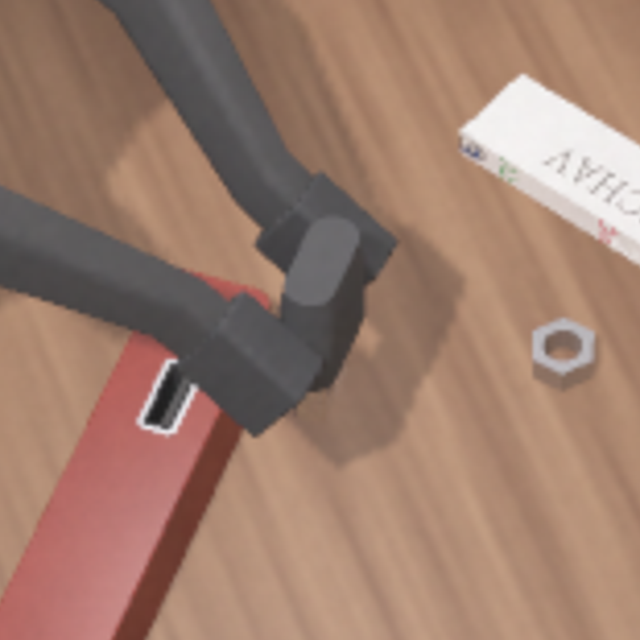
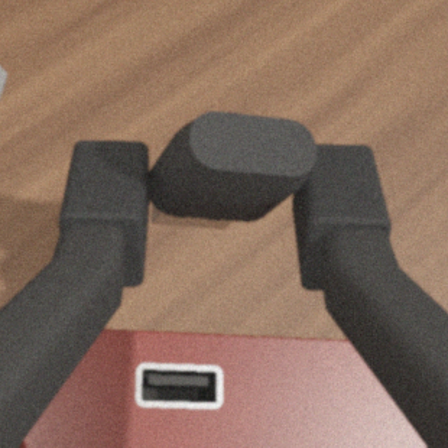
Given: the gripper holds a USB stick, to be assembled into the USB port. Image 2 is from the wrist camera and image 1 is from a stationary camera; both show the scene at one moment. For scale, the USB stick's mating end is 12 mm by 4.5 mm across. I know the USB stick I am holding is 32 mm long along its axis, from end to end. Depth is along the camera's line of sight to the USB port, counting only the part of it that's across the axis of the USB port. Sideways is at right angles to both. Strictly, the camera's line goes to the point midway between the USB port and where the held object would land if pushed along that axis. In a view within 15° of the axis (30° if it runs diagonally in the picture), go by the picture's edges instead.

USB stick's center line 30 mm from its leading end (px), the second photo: (248, 150)
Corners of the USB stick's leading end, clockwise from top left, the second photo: (151, 196), (225, 202), (225, 230), (150, 224)
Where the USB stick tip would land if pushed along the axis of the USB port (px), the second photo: (172, 227)
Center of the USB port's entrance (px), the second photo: (179, 386)

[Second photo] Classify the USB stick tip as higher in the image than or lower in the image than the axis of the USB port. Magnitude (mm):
Higher, 22.4 mm

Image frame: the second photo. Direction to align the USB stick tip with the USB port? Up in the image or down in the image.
Down
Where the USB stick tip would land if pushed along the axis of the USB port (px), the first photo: (326, 430)
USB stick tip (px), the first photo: (323, 391)
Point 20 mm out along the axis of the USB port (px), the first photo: (160, 319)

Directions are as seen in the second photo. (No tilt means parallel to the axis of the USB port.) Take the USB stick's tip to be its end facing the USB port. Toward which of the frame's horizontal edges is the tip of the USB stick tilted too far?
Toward the bottom edge

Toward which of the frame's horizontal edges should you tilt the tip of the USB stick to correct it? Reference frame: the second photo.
Toward the top edge
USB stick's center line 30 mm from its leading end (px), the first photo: (321, 271)
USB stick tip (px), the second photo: (188, 213)

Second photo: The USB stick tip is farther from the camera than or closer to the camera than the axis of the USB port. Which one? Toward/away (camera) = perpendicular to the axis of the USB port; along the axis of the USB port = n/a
Farther

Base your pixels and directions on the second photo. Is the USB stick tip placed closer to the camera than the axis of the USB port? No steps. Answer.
No
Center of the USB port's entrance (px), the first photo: (170, 396)
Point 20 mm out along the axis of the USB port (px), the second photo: (215, 377)
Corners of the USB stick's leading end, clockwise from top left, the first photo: (323, 356), (351, 365), (323, 425), (295, 417)

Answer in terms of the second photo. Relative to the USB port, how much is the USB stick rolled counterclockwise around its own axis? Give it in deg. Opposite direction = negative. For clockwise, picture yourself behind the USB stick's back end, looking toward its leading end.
-0.5
